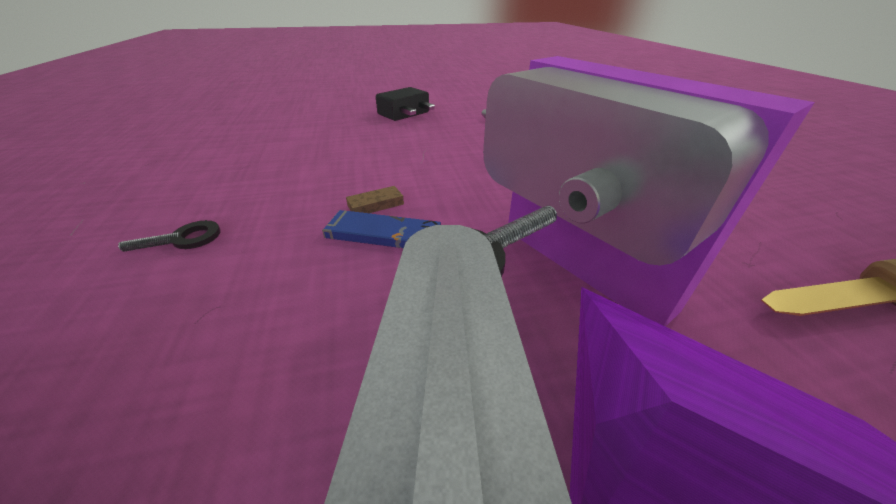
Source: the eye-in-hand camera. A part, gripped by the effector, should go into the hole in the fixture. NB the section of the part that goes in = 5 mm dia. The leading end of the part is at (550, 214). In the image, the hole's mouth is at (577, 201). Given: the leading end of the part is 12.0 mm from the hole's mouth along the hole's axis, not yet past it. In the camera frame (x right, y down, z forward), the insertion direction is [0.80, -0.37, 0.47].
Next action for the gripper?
It's lined up and straight, so guide it straight in.

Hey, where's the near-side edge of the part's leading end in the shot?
(556, 211)

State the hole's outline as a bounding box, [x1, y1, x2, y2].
[568, 190, 587, 211]

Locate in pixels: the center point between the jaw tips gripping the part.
(448, 246)

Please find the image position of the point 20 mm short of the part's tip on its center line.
(493, 241)

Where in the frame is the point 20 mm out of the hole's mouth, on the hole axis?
(528, 225)

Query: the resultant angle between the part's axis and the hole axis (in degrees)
0°
